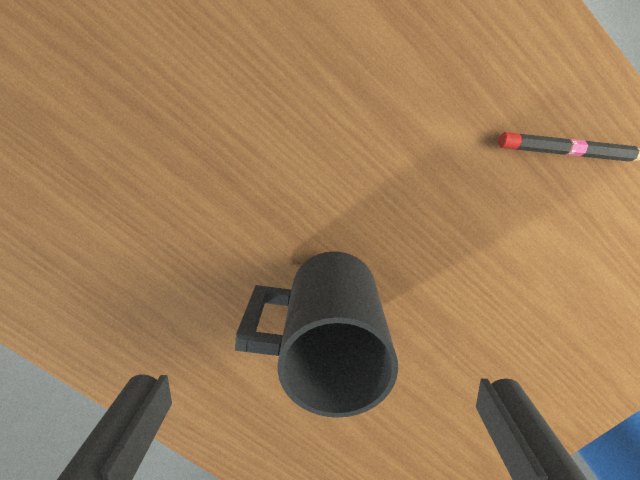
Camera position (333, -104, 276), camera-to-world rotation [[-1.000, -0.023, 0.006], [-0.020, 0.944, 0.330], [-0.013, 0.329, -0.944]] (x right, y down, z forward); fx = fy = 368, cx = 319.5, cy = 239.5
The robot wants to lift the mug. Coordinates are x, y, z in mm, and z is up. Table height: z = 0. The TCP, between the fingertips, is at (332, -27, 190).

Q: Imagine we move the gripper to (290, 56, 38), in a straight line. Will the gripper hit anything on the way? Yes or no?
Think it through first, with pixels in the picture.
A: Path of the gripper's tip: (323, 390) to (377, 336)
Height above the table: 190 mm to 38 mm
After 105 mm, a finger hits the mug at (280, 353).
Answer: Yes

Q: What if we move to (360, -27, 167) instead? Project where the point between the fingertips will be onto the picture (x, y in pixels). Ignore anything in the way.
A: (244, 342)

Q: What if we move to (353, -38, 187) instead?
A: (252, 350)

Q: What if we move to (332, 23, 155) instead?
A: (320, 428)

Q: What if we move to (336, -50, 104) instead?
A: (317, 228)
